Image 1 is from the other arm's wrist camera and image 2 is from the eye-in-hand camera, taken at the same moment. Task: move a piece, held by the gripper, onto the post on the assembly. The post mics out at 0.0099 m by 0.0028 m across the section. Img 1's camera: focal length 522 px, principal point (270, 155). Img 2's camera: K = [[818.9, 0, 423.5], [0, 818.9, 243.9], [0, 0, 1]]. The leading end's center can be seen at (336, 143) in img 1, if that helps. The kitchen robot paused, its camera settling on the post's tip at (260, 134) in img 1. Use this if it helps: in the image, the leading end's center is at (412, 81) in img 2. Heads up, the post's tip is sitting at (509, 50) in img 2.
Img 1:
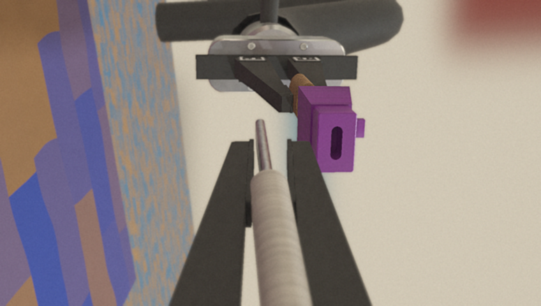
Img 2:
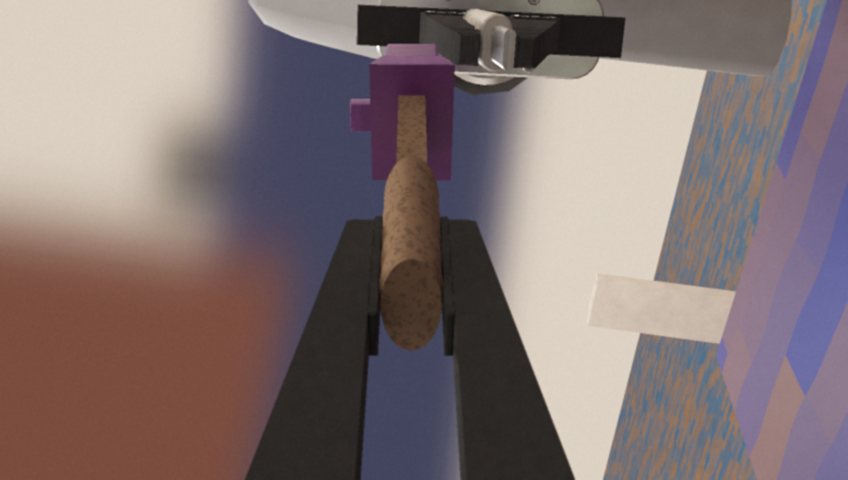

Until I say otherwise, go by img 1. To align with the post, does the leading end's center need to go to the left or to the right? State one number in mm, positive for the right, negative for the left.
-20.9
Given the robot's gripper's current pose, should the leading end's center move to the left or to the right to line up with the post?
Left
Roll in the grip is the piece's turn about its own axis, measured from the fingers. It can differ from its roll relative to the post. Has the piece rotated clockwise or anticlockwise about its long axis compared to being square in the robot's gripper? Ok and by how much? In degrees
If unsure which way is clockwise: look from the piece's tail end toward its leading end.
0°
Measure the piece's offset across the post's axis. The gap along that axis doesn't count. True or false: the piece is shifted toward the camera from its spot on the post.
False
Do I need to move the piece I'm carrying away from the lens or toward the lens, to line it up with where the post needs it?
I need to move it toward the lens.
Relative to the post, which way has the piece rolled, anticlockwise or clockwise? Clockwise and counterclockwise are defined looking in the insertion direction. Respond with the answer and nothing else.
Anticlockwise
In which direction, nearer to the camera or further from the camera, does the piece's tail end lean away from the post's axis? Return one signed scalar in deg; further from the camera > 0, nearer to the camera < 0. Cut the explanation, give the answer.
16
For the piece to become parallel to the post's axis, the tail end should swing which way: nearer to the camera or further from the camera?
Nearer
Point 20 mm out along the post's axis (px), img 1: (255, 101)
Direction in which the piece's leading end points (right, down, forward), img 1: [0.08, 0.29, -0.95]
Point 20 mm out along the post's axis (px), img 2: (520, 56)
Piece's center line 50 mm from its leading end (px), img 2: (411, 183)
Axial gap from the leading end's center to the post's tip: 6.0 mm
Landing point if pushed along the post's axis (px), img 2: (411, 79)
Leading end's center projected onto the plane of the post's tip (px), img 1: (340, 154)
